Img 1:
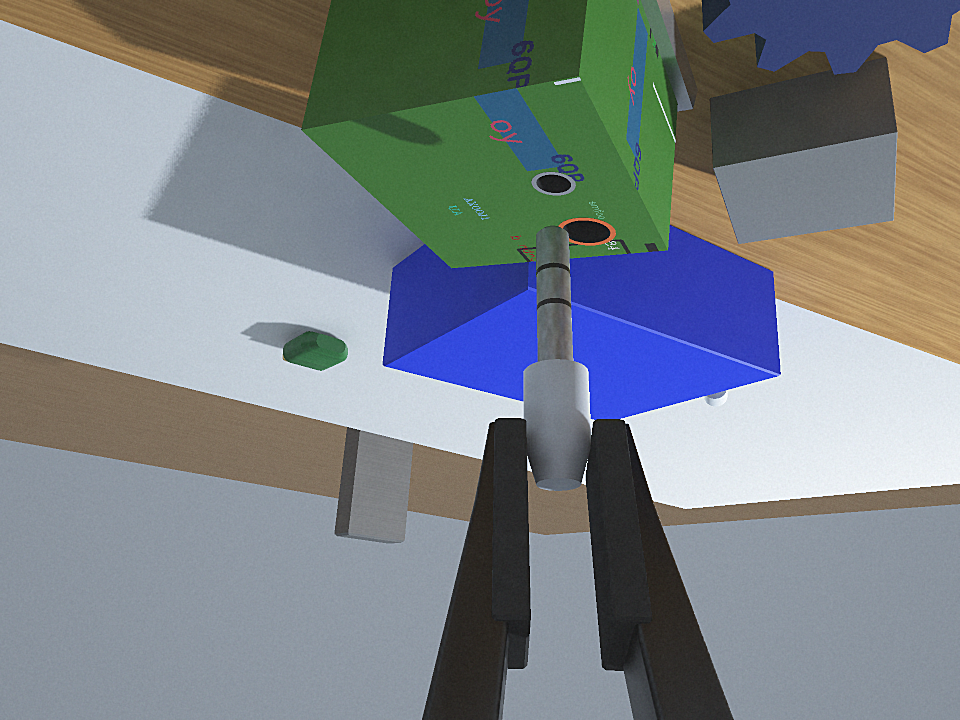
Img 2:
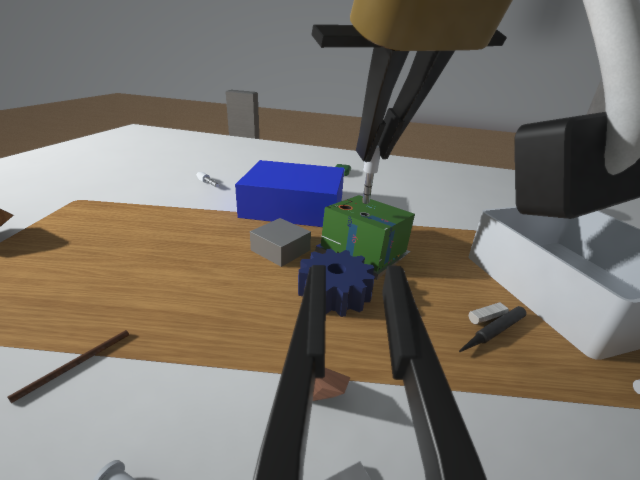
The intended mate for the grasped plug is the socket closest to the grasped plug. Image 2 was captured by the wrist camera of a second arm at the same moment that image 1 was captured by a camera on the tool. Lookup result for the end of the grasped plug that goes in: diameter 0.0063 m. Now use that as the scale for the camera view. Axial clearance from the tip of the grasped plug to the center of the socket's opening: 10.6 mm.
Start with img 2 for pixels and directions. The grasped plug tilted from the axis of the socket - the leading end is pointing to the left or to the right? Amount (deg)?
1° right

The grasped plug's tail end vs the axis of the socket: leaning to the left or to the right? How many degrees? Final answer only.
1° left

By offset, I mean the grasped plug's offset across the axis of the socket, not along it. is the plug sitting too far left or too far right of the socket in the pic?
too far left

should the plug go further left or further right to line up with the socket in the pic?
further right

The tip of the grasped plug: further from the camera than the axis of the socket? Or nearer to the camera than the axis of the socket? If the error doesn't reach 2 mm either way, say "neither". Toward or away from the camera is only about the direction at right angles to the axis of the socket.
neither

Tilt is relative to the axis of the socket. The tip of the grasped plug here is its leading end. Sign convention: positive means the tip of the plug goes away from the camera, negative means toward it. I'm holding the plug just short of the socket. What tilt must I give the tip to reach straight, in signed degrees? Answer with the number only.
-10

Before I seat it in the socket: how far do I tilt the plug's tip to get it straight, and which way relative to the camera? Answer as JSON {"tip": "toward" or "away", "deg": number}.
{"tip": "toward", "deg": 10}
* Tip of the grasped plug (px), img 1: (552, 232)
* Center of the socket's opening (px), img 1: (553, 183)
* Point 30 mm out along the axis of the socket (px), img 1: (536, 325)
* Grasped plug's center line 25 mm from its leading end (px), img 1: (555, 347)
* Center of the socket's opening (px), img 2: (364, 214)
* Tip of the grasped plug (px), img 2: (365, 202)
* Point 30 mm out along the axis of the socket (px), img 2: (370, 180)
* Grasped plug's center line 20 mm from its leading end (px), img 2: (368, 181)
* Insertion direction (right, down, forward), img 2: [-0.10, 0.89, 0.44]
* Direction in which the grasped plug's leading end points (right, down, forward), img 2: [-0.05, 0.81, 0.59]
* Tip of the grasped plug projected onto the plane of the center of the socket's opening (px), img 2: (363, 214)
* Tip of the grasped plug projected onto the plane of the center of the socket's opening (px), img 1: (557, 184)
